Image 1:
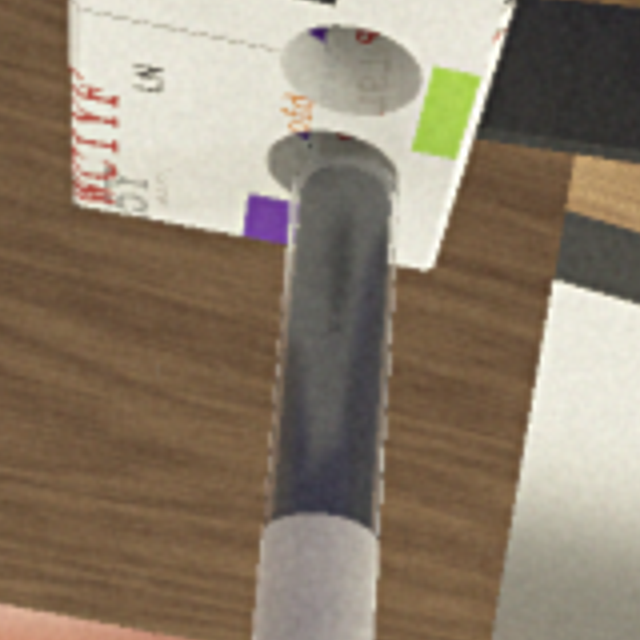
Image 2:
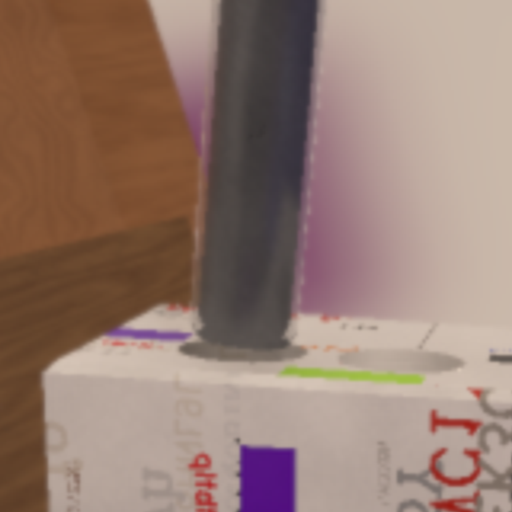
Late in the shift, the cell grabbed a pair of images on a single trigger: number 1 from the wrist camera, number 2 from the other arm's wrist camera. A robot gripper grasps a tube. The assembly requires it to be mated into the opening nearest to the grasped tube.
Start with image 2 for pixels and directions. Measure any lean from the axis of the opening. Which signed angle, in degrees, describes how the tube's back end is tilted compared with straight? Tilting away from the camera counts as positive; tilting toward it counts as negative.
-3°

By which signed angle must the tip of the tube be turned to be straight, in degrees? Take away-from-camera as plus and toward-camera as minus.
-3°

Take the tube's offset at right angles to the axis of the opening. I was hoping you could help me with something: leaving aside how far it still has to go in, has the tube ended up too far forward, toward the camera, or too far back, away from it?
forward

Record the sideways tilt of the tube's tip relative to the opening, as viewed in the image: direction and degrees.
Left, 5°
